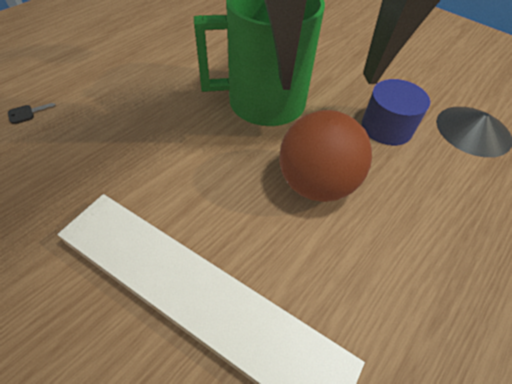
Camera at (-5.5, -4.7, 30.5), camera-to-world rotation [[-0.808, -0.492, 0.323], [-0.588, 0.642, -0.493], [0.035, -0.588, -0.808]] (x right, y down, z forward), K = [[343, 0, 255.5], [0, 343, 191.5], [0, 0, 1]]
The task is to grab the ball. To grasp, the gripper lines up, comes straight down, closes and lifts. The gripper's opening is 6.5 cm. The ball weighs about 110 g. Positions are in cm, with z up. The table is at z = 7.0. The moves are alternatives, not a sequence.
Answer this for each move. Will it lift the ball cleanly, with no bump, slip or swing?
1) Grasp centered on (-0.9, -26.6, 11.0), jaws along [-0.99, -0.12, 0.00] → No
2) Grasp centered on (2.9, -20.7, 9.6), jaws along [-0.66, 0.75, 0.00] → No
